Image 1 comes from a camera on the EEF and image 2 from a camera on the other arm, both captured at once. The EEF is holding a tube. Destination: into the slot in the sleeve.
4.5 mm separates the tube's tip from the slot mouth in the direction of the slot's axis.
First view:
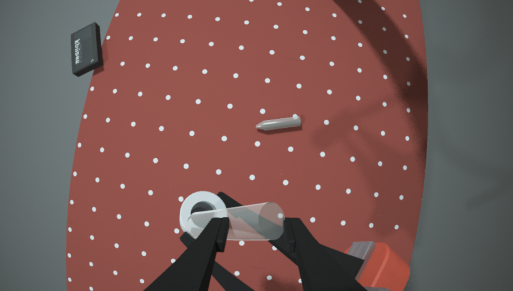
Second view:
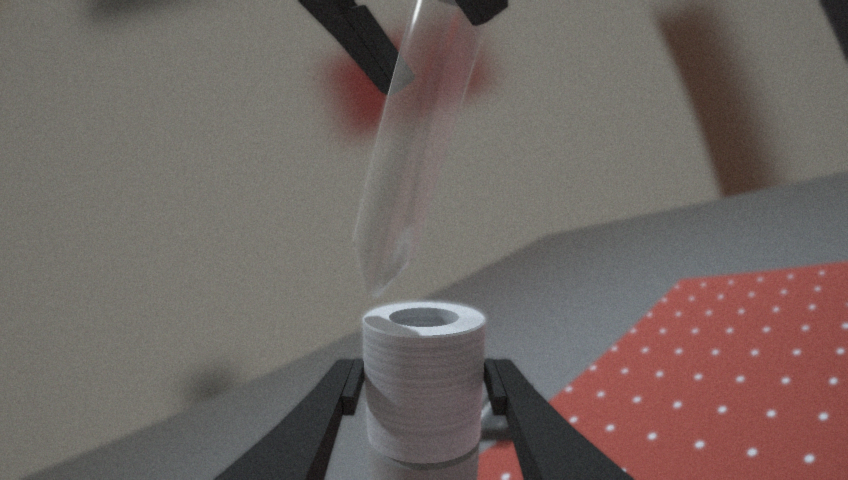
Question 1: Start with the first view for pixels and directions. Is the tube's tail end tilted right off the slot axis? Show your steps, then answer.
Tip at (187, 225)
50 mm back along its center line: (253, 222)
If it were straight, that would be at (192, 217)
The difference has a component of 63.7 px right
At about 2.89 px/mm, that's 63.7 / 2.89 = 22.0 mm
Its tail end leans asin(22.0 / 50) = 26° that way, so its tip points left
Answer: Yes
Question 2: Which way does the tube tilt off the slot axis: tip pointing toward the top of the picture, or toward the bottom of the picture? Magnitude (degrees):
0 degrees
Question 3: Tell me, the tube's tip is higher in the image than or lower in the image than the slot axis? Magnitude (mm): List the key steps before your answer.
Tip at (187, 225), slot at (204, 214)
Gap along the axis ≈ 4.5 mm
Pushed straight in, it lands at (186, 226)
Its miss has a component of 13.0 px toward the bottom of the picture
Scale that way ≈ 1.87 px/mm
Offset = 13.0 / 1.87 = 7.0 mm
Answer: Lower, 7.0 mm
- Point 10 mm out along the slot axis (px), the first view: (206, 212)
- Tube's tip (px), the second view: (372, 292)
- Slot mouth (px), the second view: (424, 316)
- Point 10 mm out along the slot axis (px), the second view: (424, 269)
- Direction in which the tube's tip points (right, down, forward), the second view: [-0.27, 0.86, 0.44]
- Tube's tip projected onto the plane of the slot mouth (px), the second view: (372, 312)
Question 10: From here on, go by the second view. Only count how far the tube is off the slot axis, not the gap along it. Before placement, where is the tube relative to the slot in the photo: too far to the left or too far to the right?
It's too far to the left.
